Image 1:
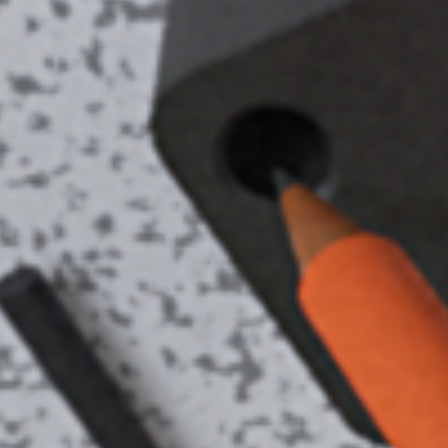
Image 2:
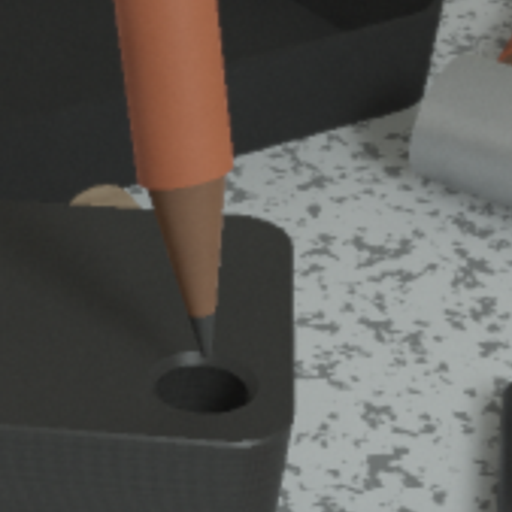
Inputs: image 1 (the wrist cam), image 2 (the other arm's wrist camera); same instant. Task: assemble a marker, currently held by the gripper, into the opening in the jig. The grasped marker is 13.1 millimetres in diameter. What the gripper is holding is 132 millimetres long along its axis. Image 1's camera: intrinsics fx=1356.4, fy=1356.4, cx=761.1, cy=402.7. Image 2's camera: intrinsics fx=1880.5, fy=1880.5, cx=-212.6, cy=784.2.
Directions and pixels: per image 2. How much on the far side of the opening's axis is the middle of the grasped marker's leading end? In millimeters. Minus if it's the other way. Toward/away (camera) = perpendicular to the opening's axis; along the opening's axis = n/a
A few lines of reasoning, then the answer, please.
Image 2: leading end at (206, 355), opening at (202, 382)
Image 1: leading end at (279, 173), opening at (279, 159)
Let g be the gap along the axis, d the offset away from image 2's camera, and s the offset to the right in image 2
s ≈ 0.1 mm
In image 2 it looks 3.7 mm out along the axis: 0.84 g + 0.54 d = 3.7
In image 1 it looks 1.7 mm out along the axis: 0.41 g + 0.82 d + 0.39 s = 1.7
Solving: g = 4.6 mm, d = -0.3 mm
=> -0.3

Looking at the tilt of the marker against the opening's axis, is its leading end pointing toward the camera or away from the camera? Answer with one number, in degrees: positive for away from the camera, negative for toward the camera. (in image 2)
-12

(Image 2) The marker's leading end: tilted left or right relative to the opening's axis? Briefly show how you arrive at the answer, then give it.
Leading end at (206, 355)
30 mm back along its center line: (182, 147)
If it were straight, that would be at (234, 162)
The difference has a component of 54.4 px left
At about 7.49 px/mm, that's 54.4 / 7.49 = 7.3 mm
Its tail end leans asin(7.3 / 30) = 14° that way, so its leading end points right
=> right
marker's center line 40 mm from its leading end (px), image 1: (402, 349)
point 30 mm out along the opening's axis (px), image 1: (283, 270)
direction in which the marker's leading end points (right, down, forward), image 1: [-0.55, -0.59, 0.59]
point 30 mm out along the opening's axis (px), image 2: (229, 193)
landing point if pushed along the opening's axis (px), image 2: (202, 382)
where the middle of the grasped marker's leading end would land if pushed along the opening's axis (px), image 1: (278, 158)

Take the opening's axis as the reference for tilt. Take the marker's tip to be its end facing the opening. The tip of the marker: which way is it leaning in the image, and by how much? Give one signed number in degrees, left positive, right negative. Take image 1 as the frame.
18°

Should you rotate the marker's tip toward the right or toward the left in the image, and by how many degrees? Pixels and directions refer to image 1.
Toward the right, 18°
